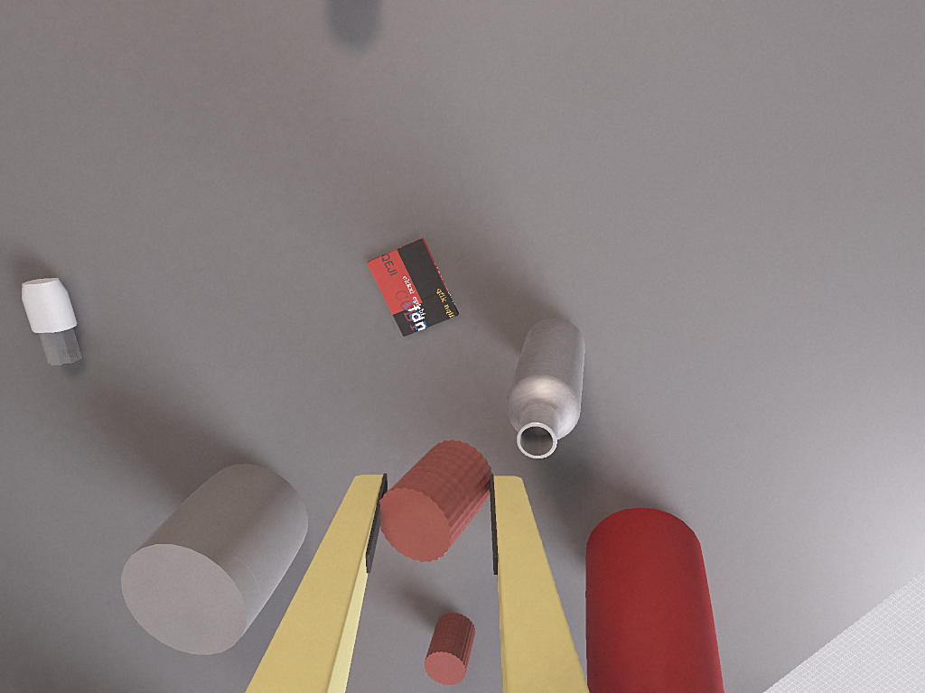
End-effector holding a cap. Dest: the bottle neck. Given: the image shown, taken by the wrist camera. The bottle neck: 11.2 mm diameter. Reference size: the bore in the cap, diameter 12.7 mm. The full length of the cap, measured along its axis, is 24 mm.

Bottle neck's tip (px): [536, 441]
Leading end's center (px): [459, 473]
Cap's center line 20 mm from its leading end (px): [421, 516]
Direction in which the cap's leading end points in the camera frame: [0.42, -0.32, 0.85]
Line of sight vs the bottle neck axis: 29°
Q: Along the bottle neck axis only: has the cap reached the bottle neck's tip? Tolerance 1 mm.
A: No
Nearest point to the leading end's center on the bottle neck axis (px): [527, 488]
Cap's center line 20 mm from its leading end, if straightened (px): [441, 520]
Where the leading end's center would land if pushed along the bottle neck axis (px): [476, 428]
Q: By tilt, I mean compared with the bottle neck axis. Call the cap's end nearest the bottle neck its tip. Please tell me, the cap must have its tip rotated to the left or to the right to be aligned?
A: To the left.
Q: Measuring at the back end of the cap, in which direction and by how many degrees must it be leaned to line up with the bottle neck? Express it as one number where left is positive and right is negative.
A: -14°
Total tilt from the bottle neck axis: 14°
